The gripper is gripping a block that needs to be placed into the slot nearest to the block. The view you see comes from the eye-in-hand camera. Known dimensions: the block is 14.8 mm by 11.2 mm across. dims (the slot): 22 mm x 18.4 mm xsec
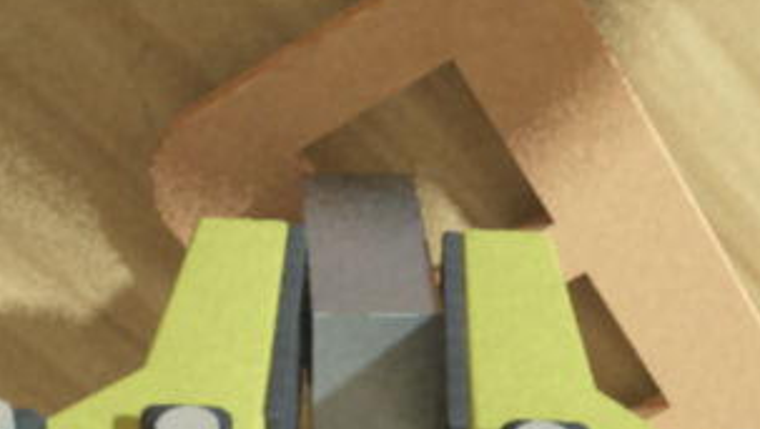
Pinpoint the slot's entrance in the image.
(427, 189)
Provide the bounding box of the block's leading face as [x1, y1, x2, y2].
[300, 172, 413, 299]
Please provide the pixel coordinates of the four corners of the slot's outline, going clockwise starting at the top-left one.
(293, 153), (452, 58), (556, 223), (405, 306)
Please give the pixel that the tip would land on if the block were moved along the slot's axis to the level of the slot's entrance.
(354, 227)
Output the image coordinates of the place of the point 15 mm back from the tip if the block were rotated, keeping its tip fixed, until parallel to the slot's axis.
(366, 316)
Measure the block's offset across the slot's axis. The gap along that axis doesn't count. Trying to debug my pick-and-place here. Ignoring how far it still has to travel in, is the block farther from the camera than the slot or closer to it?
Farther
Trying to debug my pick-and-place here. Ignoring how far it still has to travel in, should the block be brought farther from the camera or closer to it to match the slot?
Closer
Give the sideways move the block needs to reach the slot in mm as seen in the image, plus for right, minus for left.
+8.2 mm
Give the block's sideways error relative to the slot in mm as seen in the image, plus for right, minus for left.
-8.2 mm
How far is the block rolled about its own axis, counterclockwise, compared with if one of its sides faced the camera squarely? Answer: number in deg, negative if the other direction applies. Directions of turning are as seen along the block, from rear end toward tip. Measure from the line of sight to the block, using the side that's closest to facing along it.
-8
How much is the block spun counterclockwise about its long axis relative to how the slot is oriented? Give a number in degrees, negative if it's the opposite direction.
-33
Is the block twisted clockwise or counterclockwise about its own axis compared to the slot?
Clockwise
